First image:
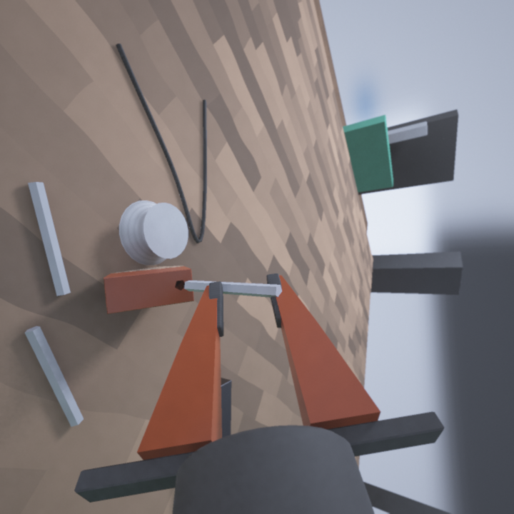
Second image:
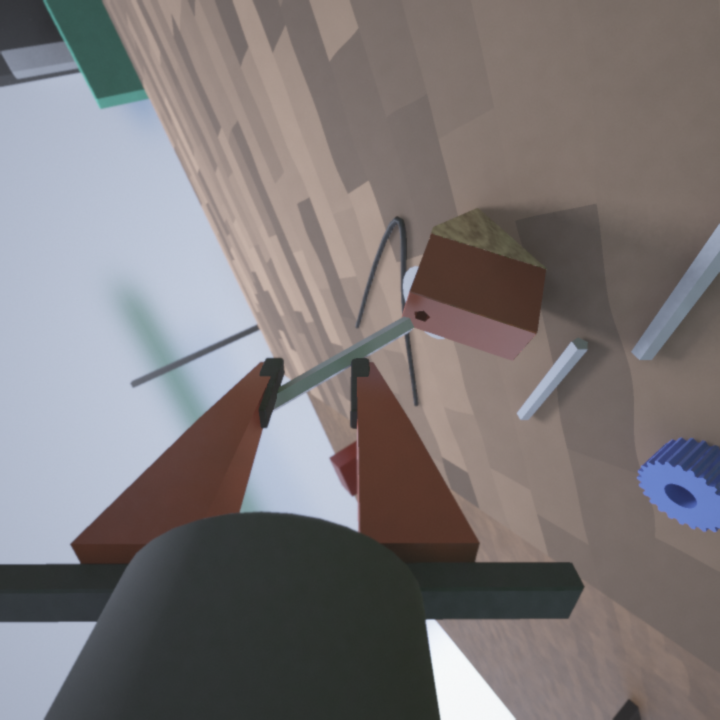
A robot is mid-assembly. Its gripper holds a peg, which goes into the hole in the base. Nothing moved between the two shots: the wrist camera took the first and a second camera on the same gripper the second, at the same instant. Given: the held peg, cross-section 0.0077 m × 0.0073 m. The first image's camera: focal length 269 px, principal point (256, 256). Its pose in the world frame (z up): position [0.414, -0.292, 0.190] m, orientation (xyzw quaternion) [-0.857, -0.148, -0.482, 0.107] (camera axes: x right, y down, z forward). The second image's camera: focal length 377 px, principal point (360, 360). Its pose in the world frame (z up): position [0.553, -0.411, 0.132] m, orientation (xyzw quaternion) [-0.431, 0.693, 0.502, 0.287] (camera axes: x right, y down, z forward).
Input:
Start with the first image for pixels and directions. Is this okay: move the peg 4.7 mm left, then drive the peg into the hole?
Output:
Not yet. Tilt the peg's back end 34 deg left, pivoting on its tip. Twist it 3 deg clockwise, as seen from its back end. Then make that move, and slide it straight in.
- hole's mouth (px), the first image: (180, 285)
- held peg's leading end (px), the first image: (188, 285)
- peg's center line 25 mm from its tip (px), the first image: (214, 287)
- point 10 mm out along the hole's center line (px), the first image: (182, 286)
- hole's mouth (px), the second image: (421, 316)
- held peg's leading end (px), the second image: (408, 323)
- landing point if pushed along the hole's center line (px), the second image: (412, 312)
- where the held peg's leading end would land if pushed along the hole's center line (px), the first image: (186, 284)
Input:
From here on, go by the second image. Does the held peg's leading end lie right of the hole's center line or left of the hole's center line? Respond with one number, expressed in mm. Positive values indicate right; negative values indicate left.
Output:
-4.7
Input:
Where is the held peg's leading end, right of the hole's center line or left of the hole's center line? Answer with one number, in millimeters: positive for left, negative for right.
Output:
4.7
